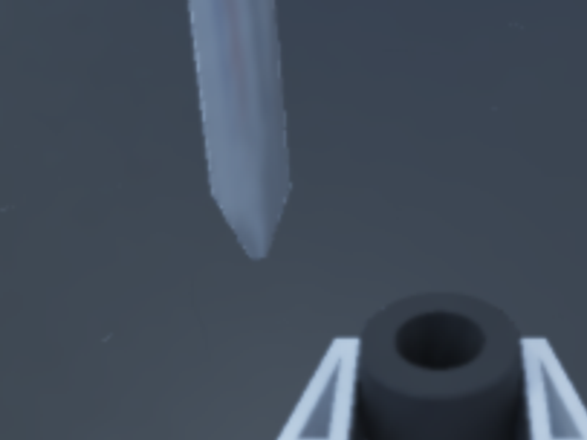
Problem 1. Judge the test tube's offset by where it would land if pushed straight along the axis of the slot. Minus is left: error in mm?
-22 mm

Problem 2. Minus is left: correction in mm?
22 mm

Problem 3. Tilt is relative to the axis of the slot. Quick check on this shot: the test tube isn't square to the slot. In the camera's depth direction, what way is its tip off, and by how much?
Toward the camera, 15°

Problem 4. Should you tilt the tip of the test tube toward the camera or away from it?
away

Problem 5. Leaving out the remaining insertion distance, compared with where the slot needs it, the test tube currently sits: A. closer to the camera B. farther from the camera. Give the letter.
B

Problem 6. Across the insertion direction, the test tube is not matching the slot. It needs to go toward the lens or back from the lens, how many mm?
Toward the lens, 19 mm.
